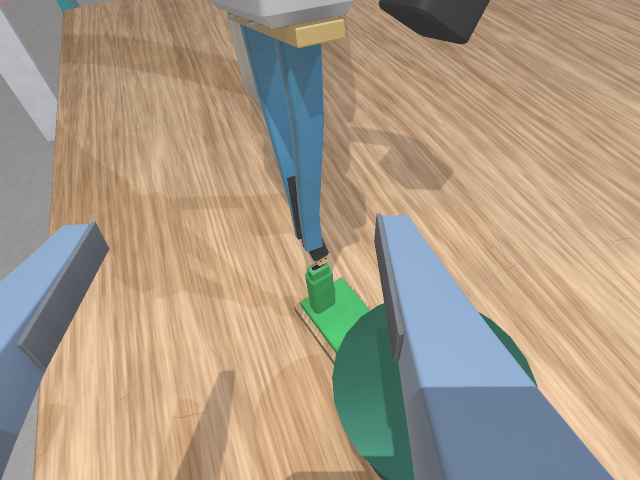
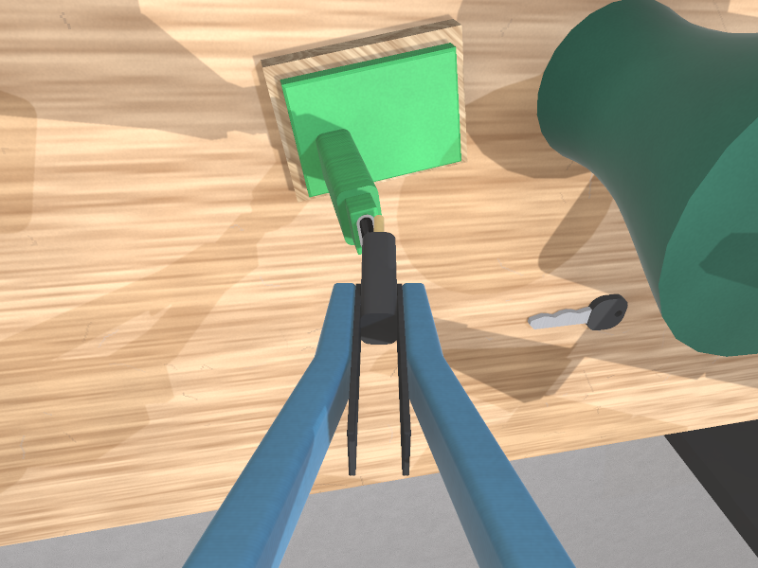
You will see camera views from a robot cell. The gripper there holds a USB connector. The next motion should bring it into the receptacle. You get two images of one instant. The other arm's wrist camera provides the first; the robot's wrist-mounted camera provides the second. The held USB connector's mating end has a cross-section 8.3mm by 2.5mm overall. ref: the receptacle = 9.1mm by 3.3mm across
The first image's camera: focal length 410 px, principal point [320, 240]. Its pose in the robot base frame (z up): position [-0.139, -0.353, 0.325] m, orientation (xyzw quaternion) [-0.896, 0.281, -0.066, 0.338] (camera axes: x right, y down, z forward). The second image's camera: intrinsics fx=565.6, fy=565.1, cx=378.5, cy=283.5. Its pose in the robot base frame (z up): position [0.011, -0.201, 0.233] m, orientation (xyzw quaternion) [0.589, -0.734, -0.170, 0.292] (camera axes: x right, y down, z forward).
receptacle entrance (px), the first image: [317, 266]
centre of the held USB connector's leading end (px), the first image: [324, 262]
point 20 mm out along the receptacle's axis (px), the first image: [315, 246]
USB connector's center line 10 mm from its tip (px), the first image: [318, 251]
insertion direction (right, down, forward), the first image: [0.07, 0.64, 0.76]
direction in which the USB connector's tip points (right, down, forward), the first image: [0.34, 0.69, 0.64]
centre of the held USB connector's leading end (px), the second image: [379, 227]
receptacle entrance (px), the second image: [367, 232]
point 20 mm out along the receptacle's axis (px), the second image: [386, 279]
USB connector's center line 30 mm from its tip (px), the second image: [379, 326]
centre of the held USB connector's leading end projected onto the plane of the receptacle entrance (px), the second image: [375, 218]
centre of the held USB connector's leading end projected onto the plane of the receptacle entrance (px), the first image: [324, 266]
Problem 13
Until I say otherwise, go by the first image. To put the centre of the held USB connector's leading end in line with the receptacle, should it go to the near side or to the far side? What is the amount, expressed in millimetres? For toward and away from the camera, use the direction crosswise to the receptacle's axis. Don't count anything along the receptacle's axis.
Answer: far side, 0.5 mm
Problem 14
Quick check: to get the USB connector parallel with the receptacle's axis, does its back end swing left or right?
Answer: right
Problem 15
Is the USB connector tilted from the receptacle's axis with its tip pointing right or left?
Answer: right
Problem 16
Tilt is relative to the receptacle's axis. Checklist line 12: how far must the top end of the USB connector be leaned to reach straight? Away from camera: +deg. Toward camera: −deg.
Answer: -8.6°
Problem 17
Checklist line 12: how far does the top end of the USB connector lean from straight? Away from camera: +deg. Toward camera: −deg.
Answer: 8.6°
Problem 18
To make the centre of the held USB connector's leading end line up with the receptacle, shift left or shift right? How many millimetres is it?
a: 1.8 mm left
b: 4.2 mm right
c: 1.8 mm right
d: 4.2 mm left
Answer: d
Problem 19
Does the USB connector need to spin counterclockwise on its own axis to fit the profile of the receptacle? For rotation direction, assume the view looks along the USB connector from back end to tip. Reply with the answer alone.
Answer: yes
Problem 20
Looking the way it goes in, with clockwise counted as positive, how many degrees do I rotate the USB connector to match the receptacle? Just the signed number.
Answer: -6.7
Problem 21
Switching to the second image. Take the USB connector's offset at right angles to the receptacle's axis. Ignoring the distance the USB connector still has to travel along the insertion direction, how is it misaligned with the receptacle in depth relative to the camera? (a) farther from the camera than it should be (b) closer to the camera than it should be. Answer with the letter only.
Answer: b
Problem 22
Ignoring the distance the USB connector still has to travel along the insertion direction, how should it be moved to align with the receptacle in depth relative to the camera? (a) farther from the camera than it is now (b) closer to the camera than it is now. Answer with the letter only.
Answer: a
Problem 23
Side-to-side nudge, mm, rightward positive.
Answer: -3.1 mm
